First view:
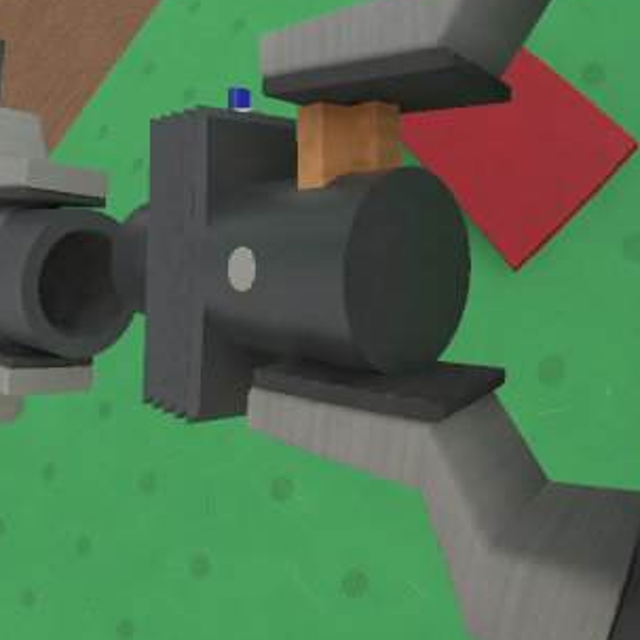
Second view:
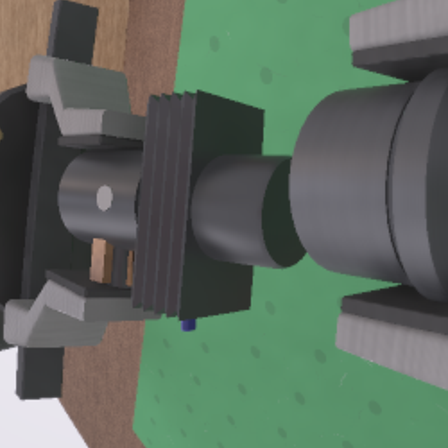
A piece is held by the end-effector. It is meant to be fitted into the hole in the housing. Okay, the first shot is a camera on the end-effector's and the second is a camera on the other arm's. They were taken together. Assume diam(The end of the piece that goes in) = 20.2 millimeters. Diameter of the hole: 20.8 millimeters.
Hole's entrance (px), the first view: (85, 284)
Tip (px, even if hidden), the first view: (161, 259)
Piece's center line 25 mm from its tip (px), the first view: (252, 264)
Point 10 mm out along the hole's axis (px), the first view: (120, 289)
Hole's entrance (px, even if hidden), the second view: (352, 181)
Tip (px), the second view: (292, 212)
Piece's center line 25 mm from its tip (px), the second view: (185, 204)
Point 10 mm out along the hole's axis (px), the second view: (305, 179)
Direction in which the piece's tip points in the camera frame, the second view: [0.74, -0.03, -0.68]
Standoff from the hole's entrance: 16.0 mm
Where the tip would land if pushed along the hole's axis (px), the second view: (364, 219)
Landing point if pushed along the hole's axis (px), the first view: (103, 254)
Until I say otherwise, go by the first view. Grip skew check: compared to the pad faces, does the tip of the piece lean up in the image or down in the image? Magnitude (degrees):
1 degree down
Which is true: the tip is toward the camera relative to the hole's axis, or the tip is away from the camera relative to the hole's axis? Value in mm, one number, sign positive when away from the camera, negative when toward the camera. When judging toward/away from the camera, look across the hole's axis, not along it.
3.2
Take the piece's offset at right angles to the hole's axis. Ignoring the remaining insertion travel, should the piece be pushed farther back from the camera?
No.
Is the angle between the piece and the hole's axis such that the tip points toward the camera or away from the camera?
Away
